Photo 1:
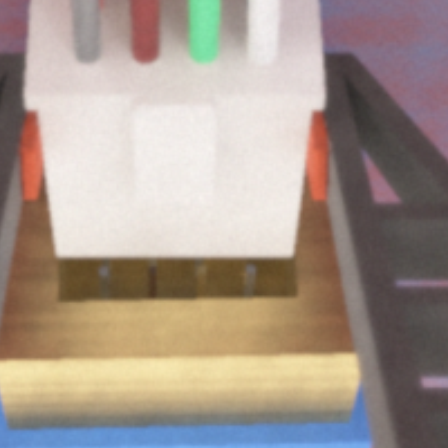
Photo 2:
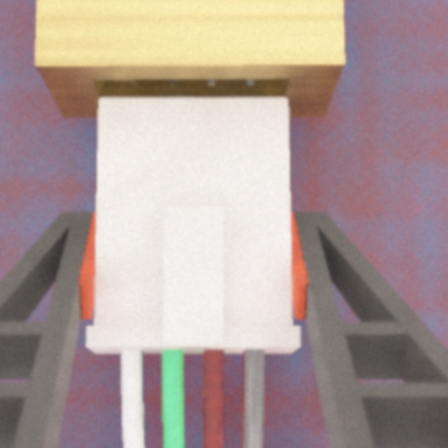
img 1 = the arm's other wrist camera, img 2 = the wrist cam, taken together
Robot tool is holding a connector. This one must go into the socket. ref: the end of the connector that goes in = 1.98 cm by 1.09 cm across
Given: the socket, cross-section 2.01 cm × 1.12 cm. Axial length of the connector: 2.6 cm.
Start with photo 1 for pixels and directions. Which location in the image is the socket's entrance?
(176, 239)
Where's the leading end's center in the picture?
(174, 200)
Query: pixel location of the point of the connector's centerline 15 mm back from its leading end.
(174, 108)
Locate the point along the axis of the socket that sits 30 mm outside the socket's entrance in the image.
(176, 37)
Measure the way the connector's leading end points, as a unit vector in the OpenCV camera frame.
[0.00, 0.60, 0.80]
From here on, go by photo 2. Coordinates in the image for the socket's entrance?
(191, 93)
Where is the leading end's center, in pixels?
(193, 110)
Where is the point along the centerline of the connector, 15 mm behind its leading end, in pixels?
(193, 245)
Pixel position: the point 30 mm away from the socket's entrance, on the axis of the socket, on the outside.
(191, 378)
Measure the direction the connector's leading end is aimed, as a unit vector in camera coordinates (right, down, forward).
[0.00, -0.97, 0.23]
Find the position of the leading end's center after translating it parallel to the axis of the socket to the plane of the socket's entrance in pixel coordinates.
(193, 101)
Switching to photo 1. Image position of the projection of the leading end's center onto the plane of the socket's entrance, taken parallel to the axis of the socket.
(174, 205)
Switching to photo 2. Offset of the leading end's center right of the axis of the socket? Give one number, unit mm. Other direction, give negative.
0.2
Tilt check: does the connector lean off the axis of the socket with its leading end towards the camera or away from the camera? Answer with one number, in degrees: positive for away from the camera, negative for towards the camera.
1
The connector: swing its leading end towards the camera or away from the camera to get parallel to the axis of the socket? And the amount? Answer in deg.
Towards, 1°
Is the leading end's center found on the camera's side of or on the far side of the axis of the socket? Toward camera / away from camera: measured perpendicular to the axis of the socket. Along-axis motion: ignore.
Far side
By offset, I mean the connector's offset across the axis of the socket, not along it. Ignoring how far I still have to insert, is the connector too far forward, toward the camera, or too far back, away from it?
It's too far back.
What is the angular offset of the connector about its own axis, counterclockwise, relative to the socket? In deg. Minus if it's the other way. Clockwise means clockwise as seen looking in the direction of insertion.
-1
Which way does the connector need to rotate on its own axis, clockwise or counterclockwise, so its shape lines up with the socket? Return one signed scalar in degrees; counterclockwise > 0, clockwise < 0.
1
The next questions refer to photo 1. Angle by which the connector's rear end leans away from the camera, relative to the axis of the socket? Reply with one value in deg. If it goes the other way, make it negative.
-1
